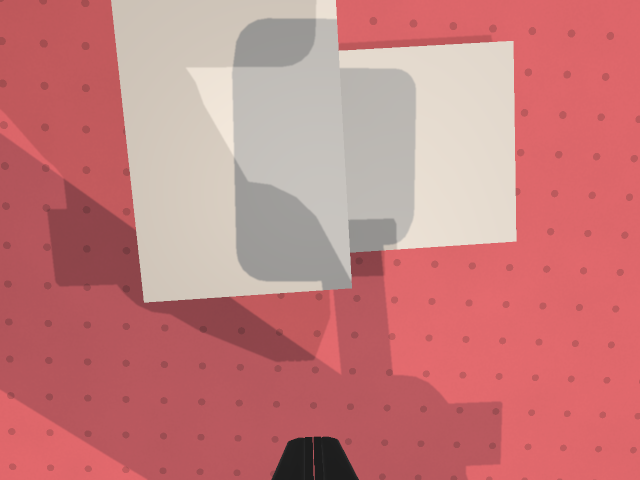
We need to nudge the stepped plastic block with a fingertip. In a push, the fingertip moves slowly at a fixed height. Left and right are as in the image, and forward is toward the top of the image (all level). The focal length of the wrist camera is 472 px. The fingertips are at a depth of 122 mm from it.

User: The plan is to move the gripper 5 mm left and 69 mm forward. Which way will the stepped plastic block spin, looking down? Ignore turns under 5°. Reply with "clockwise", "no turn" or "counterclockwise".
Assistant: no turn

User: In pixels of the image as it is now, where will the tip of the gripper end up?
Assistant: [293, 174]

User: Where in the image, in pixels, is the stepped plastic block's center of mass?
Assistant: [295, 154]

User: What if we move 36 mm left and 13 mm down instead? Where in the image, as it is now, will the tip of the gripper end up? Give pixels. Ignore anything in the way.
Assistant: [186, 420]
